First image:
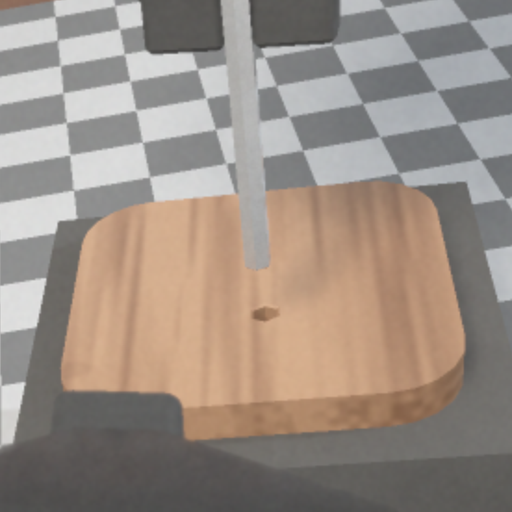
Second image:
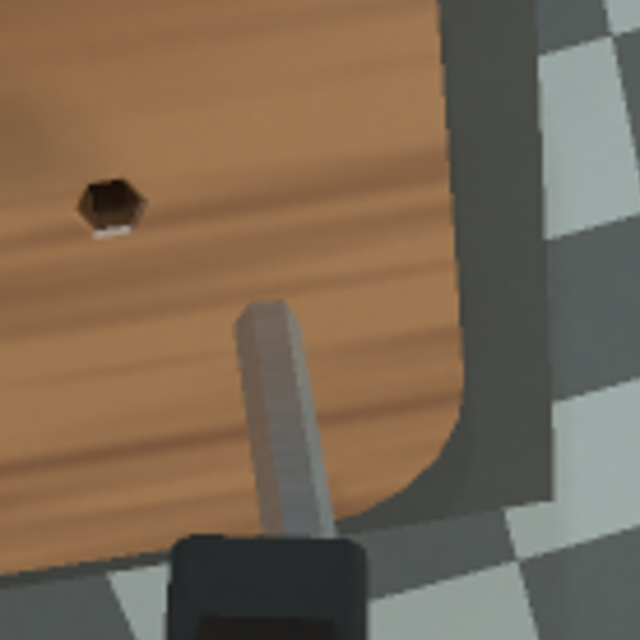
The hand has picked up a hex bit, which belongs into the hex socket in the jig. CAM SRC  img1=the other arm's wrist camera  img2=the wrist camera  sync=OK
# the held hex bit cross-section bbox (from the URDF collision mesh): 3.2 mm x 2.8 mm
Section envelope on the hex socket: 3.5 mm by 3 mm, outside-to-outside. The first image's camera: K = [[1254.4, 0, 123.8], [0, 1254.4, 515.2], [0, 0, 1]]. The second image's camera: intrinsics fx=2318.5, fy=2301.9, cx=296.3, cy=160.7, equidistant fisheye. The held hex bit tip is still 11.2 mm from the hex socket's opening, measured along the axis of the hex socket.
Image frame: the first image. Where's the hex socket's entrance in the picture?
(264, 312)
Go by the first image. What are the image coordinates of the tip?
(258, 264)
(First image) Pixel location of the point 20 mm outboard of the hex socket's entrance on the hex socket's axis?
(252, 164)
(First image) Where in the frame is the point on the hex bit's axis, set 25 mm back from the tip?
(240, 47)
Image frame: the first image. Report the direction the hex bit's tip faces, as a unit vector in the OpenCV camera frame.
[0.14, 0.74, 0.65]
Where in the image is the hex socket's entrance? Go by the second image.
(108, 208)
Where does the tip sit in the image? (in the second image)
(265, 320)
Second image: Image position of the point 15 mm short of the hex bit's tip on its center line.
(299, 533)
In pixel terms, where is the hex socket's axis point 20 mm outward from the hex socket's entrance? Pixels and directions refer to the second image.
(139, 461)
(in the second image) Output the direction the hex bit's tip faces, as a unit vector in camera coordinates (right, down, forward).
[-0.11, -0.56, 0.82]
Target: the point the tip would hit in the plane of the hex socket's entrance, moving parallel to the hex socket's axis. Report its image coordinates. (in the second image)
(239, 189)
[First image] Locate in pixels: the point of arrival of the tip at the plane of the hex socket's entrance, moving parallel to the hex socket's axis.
(264, 344)
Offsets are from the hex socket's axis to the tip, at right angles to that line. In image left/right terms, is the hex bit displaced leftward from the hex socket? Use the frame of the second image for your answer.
No
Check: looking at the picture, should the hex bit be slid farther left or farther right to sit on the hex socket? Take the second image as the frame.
Farther left
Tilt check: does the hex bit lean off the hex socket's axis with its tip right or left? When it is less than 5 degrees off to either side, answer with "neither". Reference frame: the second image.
neither
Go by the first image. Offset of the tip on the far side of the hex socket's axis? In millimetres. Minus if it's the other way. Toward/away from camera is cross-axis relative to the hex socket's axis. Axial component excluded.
-7
